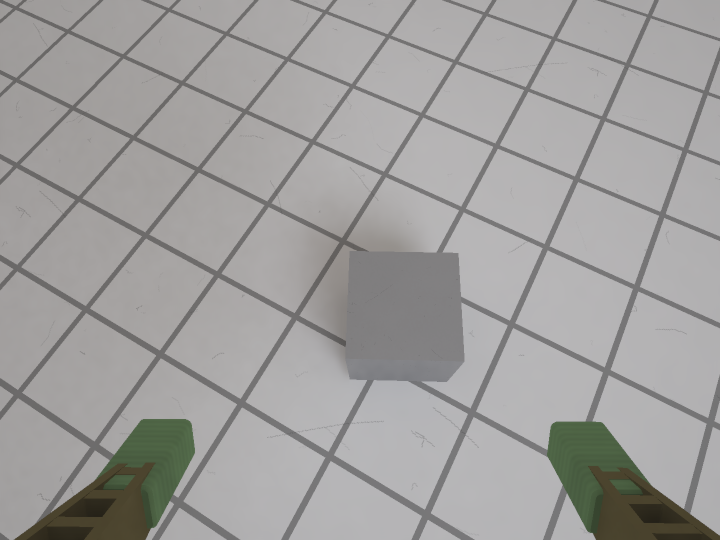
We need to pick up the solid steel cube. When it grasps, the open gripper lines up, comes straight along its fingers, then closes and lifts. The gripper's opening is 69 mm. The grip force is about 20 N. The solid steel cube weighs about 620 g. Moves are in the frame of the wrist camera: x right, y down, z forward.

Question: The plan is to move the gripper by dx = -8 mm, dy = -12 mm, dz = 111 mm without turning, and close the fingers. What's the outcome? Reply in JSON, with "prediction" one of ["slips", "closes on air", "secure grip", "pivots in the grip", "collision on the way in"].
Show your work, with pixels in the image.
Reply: Open fingertips: (265, 318) and (426, 319)
Their height above the table: 18 mm
Way in: a finger hits the solid steel cube at (464, 360).
Answer: {"prediction": "collision on the way in"}

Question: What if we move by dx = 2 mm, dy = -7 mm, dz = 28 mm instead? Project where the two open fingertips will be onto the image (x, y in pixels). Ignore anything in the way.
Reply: (239, 370) and (510, 371)

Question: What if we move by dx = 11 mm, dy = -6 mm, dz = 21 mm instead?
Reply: (272, 380) and (561, 382)

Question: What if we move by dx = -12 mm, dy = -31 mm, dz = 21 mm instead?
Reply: (173, 278) and (461, 278)

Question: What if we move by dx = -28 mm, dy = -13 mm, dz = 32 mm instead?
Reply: (131, 346) and (393, 347)

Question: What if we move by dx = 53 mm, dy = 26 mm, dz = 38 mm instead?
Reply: (433, 483) and (686, 485)

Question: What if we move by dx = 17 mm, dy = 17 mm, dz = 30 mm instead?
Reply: (299, 460) and (567, 462)
